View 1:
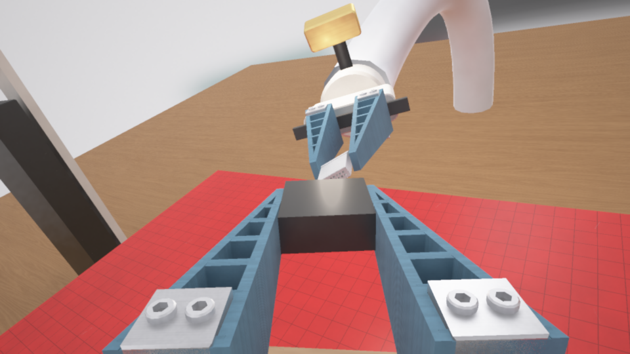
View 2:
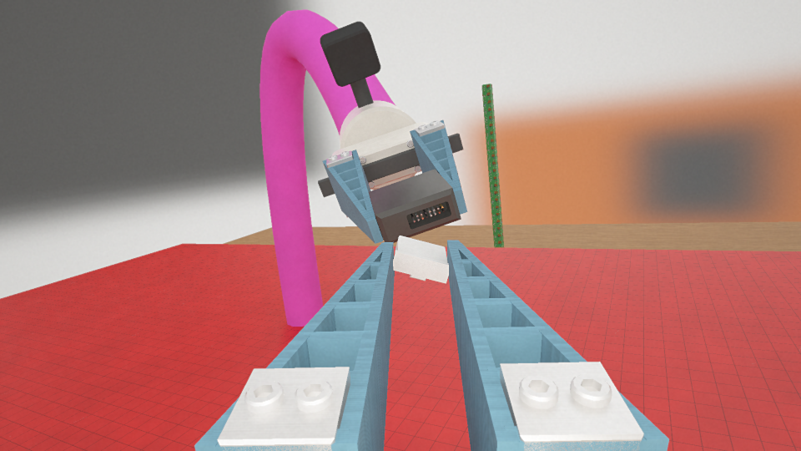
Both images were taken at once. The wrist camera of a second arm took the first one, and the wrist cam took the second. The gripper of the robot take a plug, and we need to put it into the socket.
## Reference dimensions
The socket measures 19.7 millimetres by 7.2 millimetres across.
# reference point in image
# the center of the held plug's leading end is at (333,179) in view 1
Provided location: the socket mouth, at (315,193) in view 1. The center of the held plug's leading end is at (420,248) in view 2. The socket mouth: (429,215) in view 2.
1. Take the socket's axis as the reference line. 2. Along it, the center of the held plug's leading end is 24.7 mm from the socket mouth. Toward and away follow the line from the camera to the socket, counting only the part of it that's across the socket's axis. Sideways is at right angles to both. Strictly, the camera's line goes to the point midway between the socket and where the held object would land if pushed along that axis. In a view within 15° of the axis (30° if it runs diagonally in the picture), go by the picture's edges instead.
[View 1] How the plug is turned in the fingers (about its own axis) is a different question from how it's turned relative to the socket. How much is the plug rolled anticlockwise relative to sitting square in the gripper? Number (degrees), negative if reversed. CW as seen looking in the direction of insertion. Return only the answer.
-17

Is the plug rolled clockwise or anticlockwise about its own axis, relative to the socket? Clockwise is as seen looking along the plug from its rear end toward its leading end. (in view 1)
clockwise

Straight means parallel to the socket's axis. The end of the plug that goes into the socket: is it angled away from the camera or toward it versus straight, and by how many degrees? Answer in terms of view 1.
Away from the camera, 6°

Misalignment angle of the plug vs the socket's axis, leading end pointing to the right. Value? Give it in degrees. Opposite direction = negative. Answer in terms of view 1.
-8

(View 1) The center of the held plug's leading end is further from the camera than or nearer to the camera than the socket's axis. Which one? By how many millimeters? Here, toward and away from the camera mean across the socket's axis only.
3 mm further

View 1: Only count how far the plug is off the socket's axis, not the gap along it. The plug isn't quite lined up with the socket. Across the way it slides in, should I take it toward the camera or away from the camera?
toward
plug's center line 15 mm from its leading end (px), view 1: (336,167)
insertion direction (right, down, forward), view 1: [0.00, 0.35, -0.94]
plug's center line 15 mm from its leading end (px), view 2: (420,261)
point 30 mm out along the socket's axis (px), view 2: (444,239)
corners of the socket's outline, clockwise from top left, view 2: (406,215), (447,200), (451,215), (410,229)
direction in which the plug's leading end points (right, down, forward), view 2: [0.03, -0.28, 0.96]
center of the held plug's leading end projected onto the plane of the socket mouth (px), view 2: (410,227)
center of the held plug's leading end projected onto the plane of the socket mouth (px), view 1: (336,197)

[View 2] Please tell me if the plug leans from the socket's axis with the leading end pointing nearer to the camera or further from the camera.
further

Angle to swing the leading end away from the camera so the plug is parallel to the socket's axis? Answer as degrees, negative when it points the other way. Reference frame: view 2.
-8
